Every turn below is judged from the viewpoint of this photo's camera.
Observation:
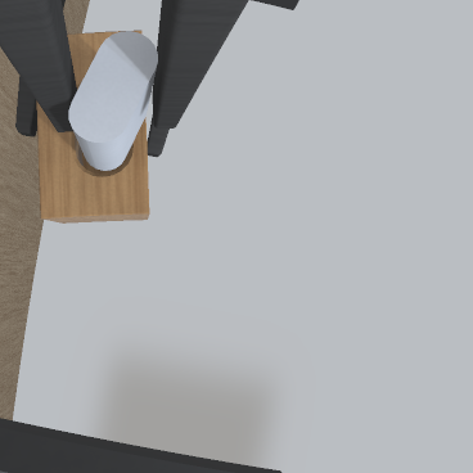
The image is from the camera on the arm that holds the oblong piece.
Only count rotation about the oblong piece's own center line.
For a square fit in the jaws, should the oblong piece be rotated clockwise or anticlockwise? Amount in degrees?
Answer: 27° anticlockwise

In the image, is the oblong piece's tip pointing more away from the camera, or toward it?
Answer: Away

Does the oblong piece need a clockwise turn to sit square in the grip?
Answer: No
